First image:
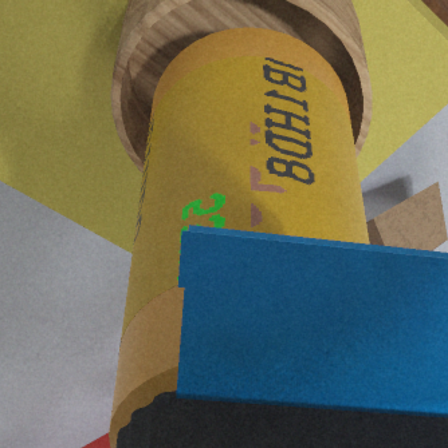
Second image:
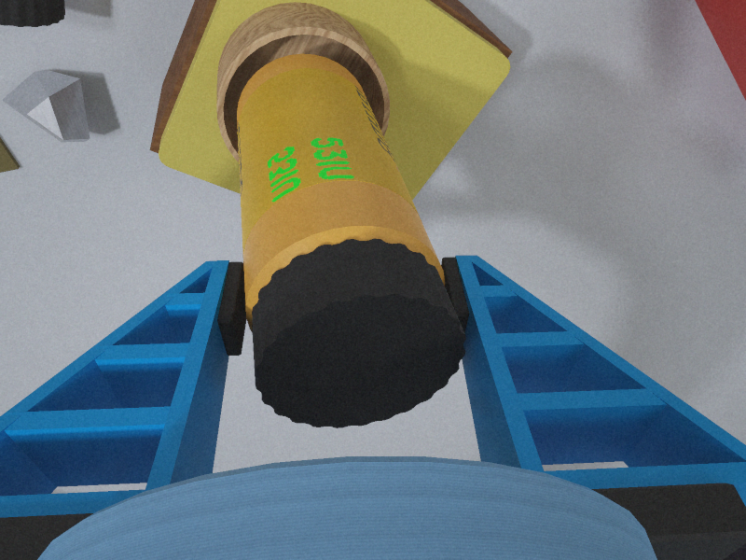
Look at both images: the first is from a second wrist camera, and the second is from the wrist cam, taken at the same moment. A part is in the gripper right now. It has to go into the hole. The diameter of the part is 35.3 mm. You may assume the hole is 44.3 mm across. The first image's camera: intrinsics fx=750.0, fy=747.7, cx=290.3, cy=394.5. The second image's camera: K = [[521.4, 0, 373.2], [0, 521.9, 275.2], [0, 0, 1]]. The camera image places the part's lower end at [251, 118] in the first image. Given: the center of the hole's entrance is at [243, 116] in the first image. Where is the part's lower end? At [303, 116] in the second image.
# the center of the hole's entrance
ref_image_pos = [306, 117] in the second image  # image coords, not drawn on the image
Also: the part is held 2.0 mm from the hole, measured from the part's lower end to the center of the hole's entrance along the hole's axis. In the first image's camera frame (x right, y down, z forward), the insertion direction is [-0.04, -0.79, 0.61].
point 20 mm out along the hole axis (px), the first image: [243, 183]
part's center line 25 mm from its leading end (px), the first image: [251, 206]
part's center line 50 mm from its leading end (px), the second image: [330, 230]
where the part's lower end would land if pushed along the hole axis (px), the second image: [302, 113]
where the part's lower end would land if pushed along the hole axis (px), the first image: [250, 112]

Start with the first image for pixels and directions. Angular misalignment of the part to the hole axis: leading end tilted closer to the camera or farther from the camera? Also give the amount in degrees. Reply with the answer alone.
0°

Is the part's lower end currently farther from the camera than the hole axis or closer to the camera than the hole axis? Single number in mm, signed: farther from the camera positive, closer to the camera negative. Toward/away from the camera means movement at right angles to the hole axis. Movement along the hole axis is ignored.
-0.8

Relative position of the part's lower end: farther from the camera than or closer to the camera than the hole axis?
closer

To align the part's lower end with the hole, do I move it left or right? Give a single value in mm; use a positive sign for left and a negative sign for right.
1.4

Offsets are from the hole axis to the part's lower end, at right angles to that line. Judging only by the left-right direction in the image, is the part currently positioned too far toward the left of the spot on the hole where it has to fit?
No

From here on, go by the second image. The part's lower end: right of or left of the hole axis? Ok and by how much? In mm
left, 0.7 mm
